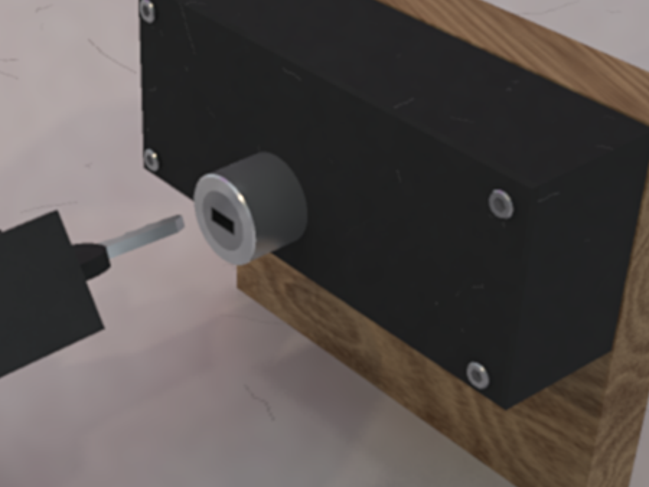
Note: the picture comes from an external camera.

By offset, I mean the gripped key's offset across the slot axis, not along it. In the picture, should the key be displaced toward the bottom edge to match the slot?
Yes

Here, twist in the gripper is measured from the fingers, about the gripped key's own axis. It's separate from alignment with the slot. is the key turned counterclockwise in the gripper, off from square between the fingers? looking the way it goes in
no

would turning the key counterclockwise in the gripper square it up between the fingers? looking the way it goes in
yes

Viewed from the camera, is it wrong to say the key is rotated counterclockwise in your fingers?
Yes

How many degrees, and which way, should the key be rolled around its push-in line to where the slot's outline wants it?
25° clockwise.

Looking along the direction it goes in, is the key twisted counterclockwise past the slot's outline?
Yes.

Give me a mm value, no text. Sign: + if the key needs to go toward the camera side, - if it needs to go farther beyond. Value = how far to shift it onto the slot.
7.2

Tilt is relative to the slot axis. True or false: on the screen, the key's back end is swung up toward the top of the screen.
True

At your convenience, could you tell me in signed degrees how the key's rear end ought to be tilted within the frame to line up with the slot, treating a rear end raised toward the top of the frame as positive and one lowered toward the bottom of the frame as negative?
-2°

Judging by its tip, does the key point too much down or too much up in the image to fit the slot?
down

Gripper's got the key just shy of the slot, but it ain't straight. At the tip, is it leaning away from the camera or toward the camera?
Toward
